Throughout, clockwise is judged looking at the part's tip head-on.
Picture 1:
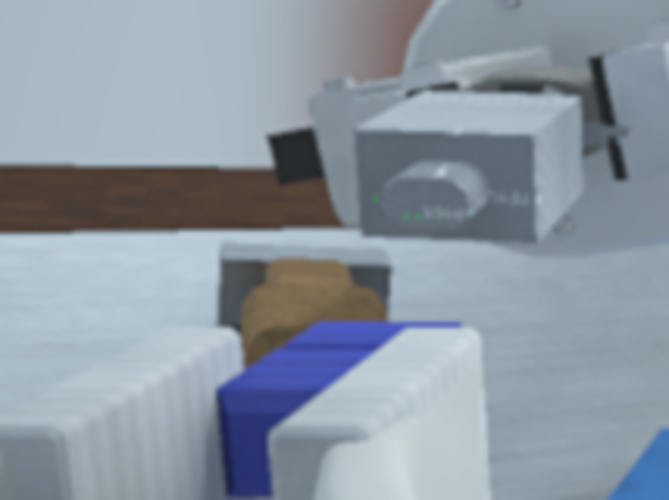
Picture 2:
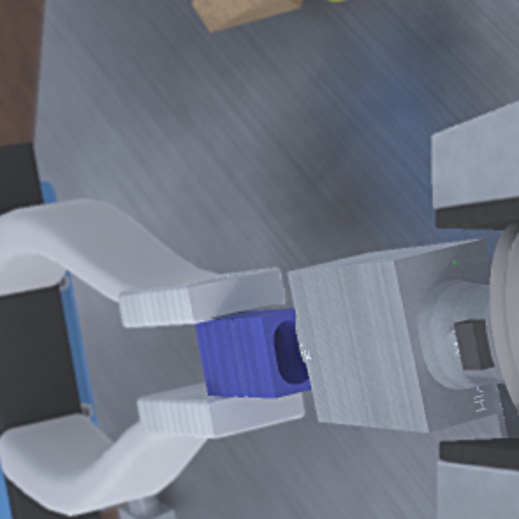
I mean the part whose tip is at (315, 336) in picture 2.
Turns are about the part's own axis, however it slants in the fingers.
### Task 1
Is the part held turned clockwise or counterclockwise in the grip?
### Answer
clockwise
